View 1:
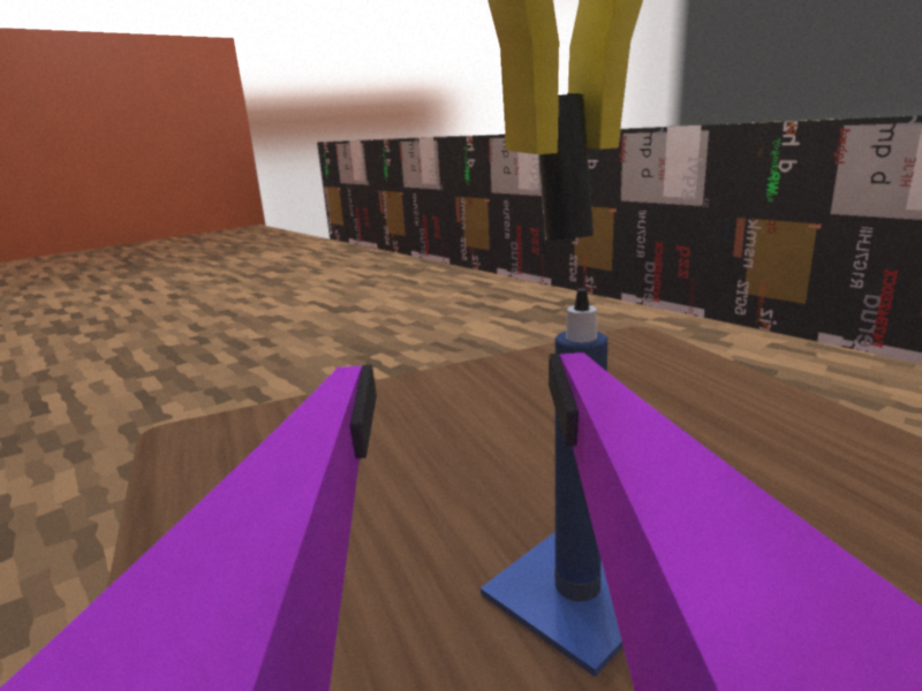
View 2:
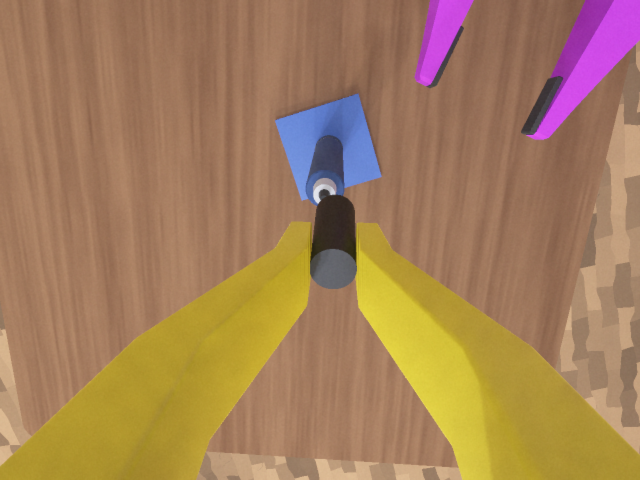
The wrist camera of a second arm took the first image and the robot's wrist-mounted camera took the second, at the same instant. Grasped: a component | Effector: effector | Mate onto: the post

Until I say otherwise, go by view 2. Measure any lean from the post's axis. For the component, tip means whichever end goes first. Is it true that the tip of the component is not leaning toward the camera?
No
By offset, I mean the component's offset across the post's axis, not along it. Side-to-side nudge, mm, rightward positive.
-4.8 mm
